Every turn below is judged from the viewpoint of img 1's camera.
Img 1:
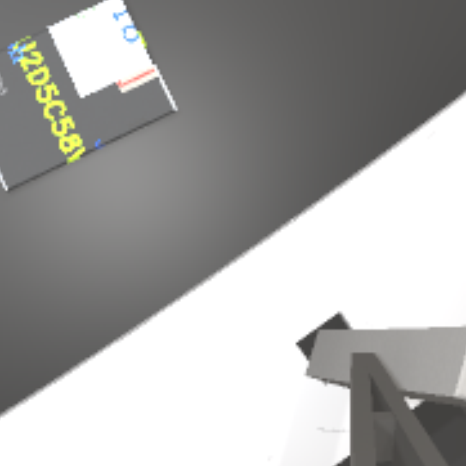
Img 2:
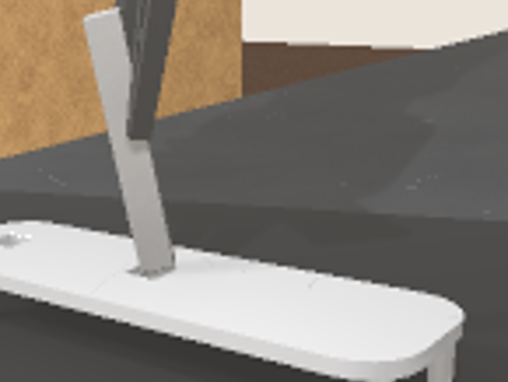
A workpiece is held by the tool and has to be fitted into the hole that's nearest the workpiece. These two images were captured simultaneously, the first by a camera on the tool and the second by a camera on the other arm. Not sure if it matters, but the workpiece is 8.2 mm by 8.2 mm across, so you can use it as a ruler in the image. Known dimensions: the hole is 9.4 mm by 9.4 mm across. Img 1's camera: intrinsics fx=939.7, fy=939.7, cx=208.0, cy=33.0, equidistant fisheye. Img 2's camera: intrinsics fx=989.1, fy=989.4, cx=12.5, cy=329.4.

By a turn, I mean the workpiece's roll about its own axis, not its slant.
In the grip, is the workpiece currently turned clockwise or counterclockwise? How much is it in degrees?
clockwise, 18°

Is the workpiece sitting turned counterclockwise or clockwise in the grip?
clockwise
